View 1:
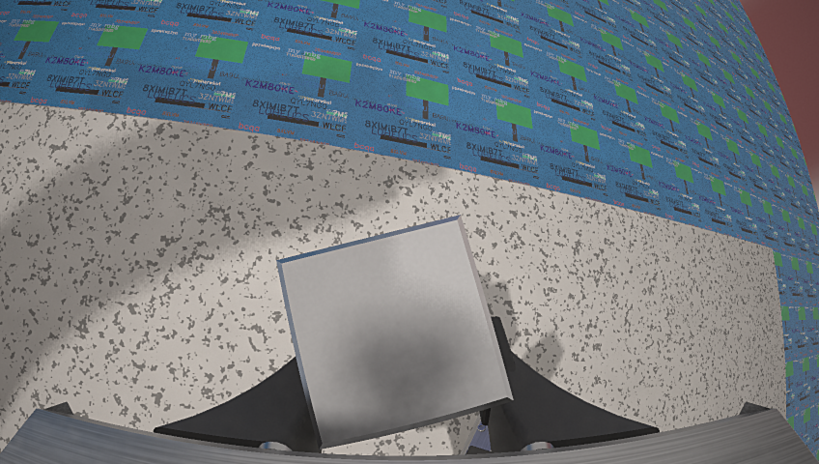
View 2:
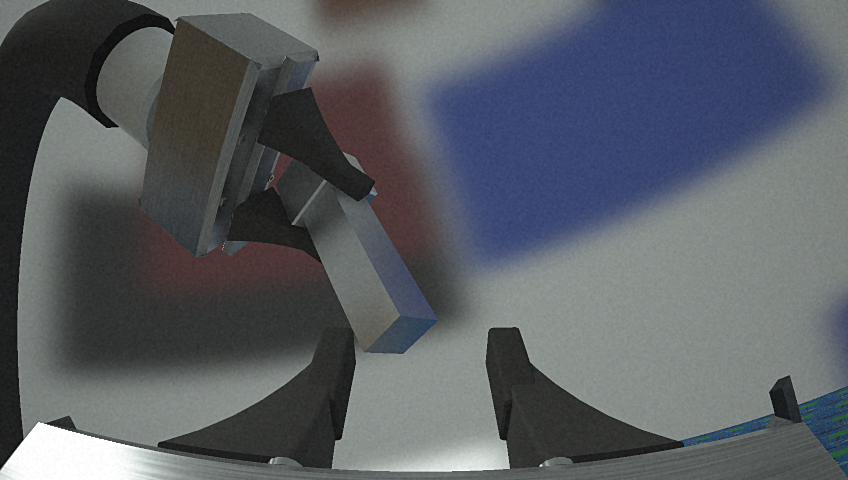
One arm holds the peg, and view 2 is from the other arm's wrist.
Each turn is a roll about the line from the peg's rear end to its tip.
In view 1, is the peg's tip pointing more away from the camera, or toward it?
away
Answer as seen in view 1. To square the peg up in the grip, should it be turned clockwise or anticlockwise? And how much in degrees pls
14 degrees clockwise
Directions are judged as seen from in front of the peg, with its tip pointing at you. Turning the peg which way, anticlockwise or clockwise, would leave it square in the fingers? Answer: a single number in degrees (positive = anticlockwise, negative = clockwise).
14
